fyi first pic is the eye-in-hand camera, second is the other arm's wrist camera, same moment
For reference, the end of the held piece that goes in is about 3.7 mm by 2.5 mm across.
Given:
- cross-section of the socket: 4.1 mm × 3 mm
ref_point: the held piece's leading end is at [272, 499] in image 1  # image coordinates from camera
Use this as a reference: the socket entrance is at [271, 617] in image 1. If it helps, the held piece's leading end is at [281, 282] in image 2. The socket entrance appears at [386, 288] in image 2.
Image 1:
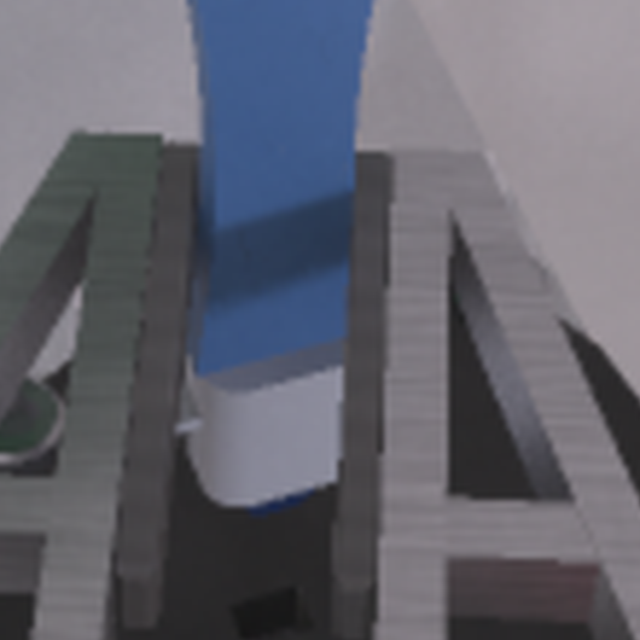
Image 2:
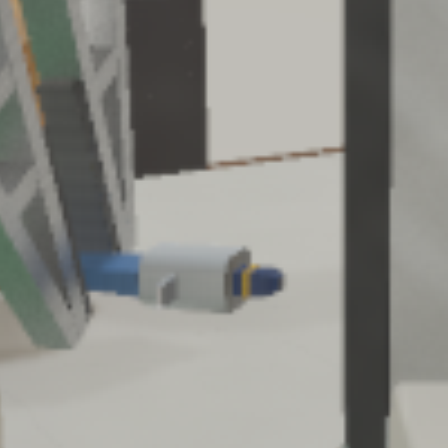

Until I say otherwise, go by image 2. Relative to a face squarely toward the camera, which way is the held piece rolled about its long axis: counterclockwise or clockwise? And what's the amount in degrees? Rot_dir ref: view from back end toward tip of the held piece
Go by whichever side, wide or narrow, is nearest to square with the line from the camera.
Hard to tell from this view: somewhere between 67.0 deg clockwise and 7.0 deg clockwise. A closer look or another angle would help.
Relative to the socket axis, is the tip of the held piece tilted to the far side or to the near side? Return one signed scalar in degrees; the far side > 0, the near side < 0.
0.0
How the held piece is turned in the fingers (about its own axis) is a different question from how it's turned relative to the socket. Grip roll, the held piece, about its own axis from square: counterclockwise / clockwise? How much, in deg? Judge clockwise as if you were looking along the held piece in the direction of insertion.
counterclockwise, 22.2 deg
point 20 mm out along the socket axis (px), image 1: [275, 405]
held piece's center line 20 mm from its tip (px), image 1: [276, 261]
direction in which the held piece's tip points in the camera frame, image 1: [-0.03, 0.73, 0.68]
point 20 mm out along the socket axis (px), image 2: [204, 276]
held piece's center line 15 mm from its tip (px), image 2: [149, 274]
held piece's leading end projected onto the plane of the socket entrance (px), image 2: [386, 290]
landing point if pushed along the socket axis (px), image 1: [270, 615]
